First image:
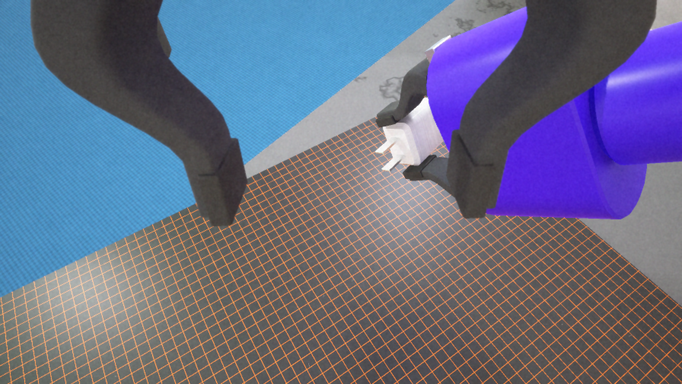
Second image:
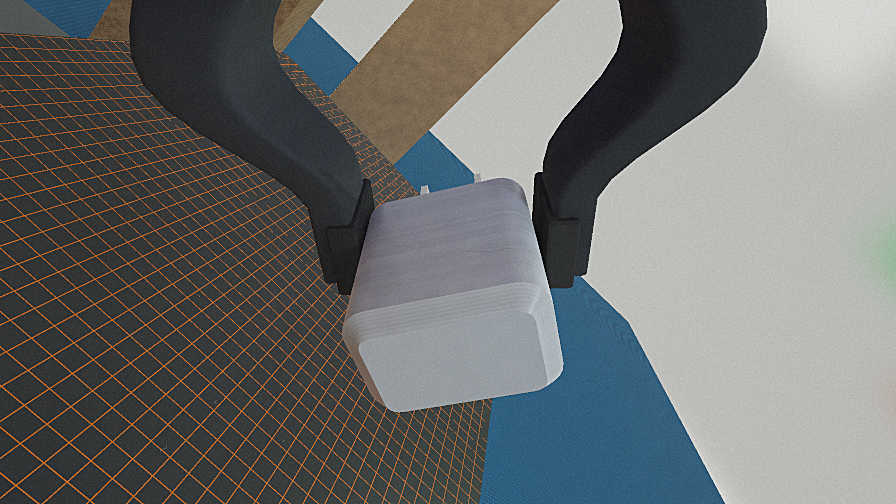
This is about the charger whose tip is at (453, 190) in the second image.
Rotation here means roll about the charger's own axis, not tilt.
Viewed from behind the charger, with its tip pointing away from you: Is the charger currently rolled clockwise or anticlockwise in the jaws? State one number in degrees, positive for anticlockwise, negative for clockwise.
11
